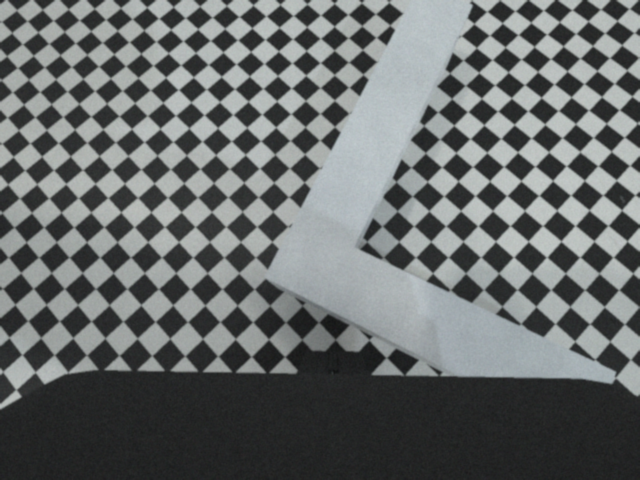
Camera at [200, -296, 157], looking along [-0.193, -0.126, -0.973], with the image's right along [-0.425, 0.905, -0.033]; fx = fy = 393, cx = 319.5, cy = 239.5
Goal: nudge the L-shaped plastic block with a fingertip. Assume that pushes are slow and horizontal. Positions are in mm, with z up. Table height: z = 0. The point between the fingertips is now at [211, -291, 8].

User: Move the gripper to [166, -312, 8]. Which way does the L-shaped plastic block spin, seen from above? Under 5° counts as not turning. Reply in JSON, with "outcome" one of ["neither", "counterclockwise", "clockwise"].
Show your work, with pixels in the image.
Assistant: The push goes from [332, 368] to [330, 232].
In the image, it goes mostly up.
The center of mass is at [401, 223]. Projected to the push's height, it's at [397, 229].
The push's line passes left of the center of mass.
Pushing up, left of the center of mass, turns it clockwise.
Answer: {"outcome": "clockwise"}
